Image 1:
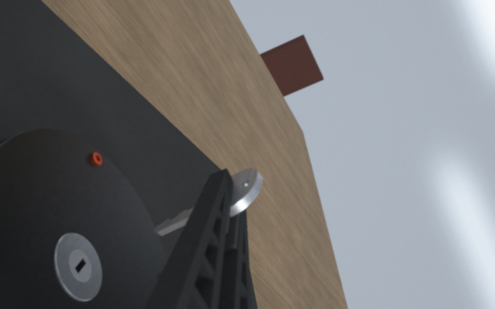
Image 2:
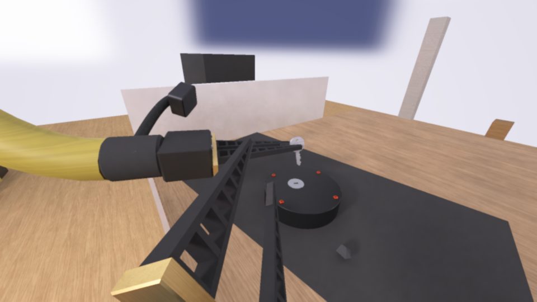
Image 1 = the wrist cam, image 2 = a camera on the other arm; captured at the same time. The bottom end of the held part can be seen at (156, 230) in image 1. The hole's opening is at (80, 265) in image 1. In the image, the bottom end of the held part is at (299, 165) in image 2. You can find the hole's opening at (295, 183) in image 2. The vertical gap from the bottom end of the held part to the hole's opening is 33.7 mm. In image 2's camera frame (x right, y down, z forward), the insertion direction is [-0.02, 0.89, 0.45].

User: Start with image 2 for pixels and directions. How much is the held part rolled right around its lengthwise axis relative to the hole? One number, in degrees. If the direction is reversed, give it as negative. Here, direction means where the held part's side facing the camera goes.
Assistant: 8
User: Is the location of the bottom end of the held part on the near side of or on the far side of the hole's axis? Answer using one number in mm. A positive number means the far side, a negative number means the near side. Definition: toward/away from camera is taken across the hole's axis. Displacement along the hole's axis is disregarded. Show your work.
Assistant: Image 2: tip at (299, 165), hole at (295, 183)
Image 1: tip at (156, 230), hole at (80, 265)
Let g be the gap along the axis, d the offset away from image 2's camera, and s the offset to the right in image 2
s ≈ 2.2 mm
In image 2 it looks 28.6 mm out along the axis: 0.81 g + 0.58 d = 28.6
In image 1 it looks -2.1 mm across the axis (down is positive): -1.0 d - 0.03 s = -2.1
Solving: g = 33.9 mm, d = 2.0 mm
Final answer: 2.0
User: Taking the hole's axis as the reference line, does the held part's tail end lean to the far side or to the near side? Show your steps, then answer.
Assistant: If it were straight, the held part would be seen about 60° from end-on
It's seen about 64° from end-on
Its tail end leans 64 - 60 = 4° to the far side, so its tip points to the near side
Final answer: Far side
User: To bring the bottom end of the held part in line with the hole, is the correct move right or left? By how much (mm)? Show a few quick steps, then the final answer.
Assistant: Tip at (299, 165), hole at (295, 183)
Gap along the axis ≈ 33.7 mm
Pushed straight in, it lands at (297, 182)
Its miss has a component of 1.3 px right
Scale that way ≈ 0.61 px/mm
Offset = 1.3 / 0.61 = 2.1 mm
Final answer: Left, 2.1 mm
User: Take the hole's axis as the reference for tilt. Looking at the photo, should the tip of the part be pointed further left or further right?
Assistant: It should be pointed further left.
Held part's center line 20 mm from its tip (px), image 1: (198, 210)
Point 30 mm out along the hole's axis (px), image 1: (147, 240)
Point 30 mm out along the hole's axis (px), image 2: (297, 167)
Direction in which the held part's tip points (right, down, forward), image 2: [0.15, 0.93, 0.34]
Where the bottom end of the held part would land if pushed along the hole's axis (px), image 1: (81, 259)
